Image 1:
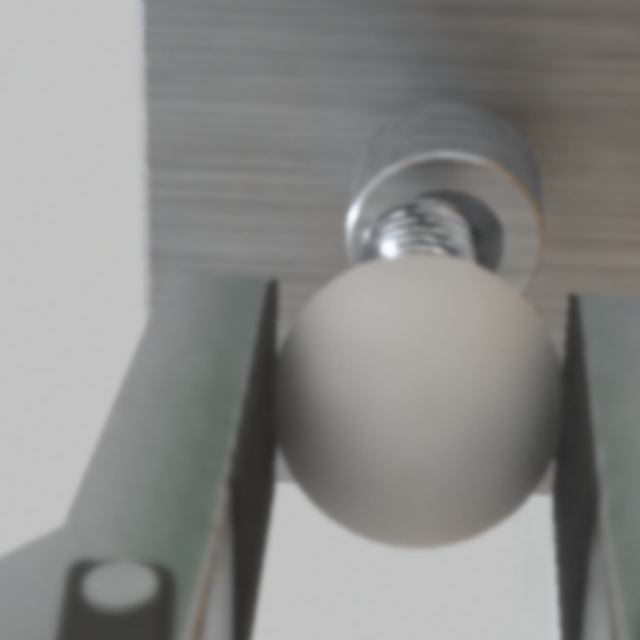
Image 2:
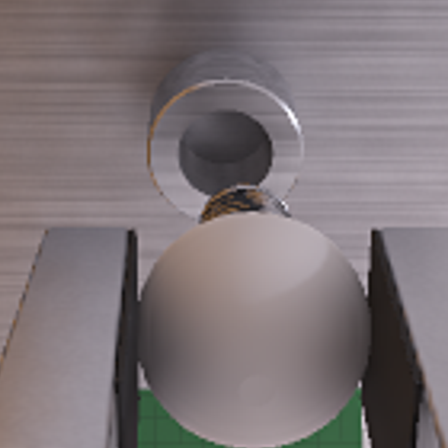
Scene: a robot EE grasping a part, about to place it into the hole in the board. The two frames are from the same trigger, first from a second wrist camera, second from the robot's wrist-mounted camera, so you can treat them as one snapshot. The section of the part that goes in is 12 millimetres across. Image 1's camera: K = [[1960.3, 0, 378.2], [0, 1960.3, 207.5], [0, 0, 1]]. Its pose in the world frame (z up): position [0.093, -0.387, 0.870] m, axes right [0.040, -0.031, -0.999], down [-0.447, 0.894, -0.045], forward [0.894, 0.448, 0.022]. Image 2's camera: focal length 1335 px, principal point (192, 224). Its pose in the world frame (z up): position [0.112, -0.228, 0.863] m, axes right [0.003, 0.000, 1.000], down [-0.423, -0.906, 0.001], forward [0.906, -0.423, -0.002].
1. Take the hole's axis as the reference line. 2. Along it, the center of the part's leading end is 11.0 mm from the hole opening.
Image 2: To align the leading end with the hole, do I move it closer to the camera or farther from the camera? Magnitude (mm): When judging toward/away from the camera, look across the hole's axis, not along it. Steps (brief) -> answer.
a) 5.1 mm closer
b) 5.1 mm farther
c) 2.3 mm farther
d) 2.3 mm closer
Image 2: leading end at (245, 226), hole at (225, 154)
Image 1: leading end at (422, 249), hole at (445, 243)
Let g be the gap along the axis, d the offset away from image 2's camera, and s the offset to the right in image 2
s ≈ 1.9 mm
In image 2 it looks 8.9 mm out along the axis: 0.38 g + 0.93 d - 0.01 s = 8.9
In image 1 it looks 0.6 mm out along the axis: 0.46 g - 0.89 d + 0.04 s = 0.6
Solving: g = 11.0 mm, d = 5.1 mm
Final answer: a
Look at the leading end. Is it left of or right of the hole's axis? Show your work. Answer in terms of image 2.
Leading end at (245, 226), hole at (225, 154)
Gap along the axis ≈ 11.0 mm
Pushed straight in, it lands at (242, 190)
Its miss has a component of 14.8 px right
Scale that way ≈ 7.64 px/mm
Offset = 14.8 / 7.64 = 1.9 mm
Final answer: Right
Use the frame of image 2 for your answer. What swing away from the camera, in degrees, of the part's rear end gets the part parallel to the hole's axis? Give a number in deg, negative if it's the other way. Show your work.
If it were straight, the part would be seen about 25° from end-on
It's seen about 24° from end-on
Its rear end leans 25 - 24 = 1° closer to the camera, so its leading end points farther from the camera
Final answer: 1
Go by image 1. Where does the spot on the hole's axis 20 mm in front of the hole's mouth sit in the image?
(443, 341)
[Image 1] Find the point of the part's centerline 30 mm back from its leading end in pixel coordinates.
(417, 420)
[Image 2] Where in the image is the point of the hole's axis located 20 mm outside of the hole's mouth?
(228, 219)
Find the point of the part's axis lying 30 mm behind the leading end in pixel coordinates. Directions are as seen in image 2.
(253, 344)
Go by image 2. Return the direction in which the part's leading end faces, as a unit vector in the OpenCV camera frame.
[0.01, -0.41, 0.91]
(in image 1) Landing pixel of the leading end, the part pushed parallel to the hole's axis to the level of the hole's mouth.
(424, 198)
